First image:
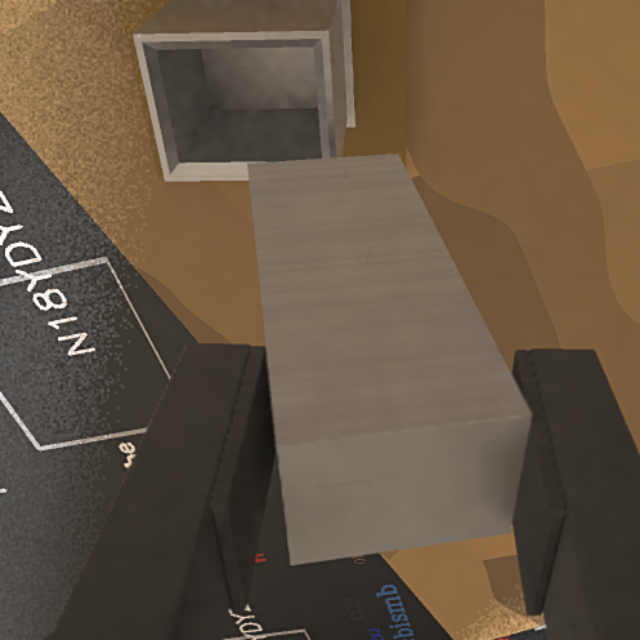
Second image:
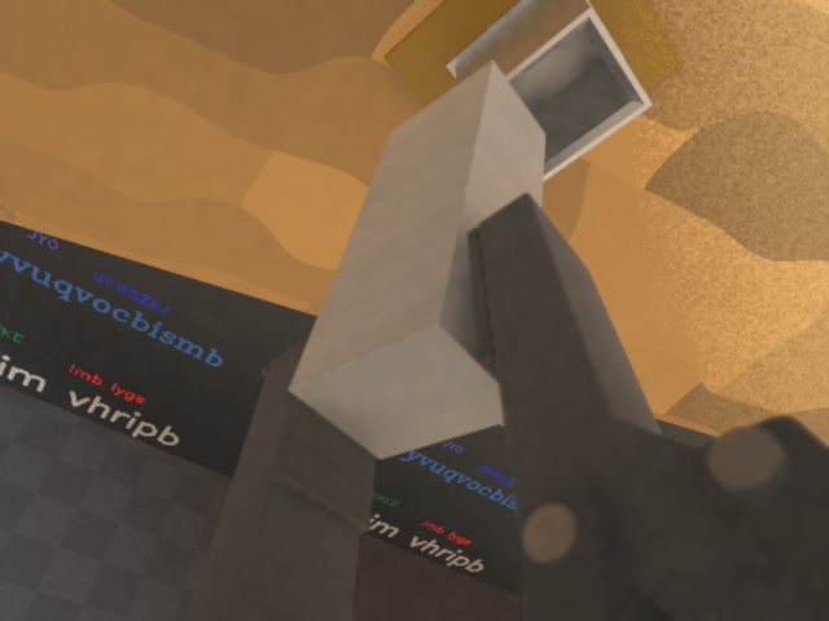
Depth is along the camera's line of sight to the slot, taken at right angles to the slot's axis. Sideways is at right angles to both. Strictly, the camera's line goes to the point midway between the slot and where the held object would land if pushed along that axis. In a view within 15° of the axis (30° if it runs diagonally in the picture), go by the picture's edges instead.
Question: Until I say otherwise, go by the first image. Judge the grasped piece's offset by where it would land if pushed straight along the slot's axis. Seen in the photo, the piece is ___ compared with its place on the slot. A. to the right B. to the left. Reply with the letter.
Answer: A
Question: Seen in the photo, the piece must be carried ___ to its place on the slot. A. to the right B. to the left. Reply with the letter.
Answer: B
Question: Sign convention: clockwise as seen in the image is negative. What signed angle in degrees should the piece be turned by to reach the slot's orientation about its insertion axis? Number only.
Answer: 2
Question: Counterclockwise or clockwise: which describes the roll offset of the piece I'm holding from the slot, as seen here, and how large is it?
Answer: Clockwise, 2°.
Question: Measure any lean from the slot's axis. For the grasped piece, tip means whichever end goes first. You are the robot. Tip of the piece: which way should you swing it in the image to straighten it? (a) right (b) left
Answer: a
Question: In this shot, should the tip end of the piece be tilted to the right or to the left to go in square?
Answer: It should be tilted to the right.
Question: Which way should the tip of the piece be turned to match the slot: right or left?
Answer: Right
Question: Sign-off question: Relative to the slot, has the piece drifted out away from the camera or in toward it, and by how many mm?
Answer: Out away from the camera, 7 mm
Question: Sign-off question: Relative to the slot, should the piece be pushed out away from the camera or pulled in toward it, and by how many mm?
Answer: In toward the camera, 7 mm
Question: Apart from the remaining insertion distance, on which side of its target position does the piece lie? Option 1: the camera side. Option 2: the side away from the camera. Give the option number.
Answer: 2
